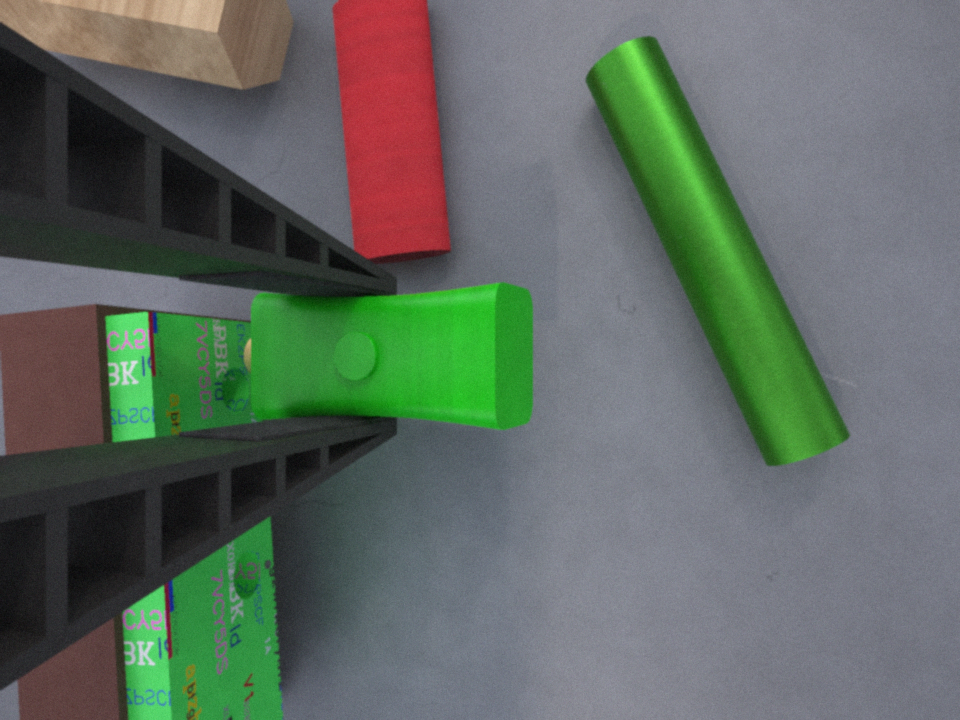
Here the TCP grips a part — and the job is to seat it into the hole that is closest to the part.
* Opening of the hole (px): [235, 390]
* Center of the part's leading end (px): [258, 356]
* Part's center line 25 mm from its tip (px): [359, 356]
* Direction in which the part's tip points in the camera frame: [-0.92, 0.00, 0.38]
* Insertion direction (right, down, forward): [-0.97, 0.08, 0.24]
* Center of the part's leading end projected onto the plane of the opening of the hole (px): [231, 358]
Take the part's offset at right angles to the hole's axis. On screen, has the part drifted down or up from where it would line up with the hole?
Up
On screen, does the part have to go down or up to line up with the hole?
Down
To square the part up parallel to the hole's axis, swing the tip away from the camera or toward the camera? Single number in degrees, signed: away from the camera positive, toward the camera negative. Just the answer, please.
-8.9
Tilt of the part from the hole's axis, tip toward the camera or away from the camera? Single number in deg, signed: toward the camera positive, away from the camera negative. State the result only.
-8.9
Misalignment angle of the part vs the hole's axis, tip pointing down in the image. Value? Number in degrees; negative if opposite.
-4.2
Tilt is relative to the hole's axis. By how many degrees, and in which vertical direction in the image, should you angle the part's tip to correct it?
4.2° down
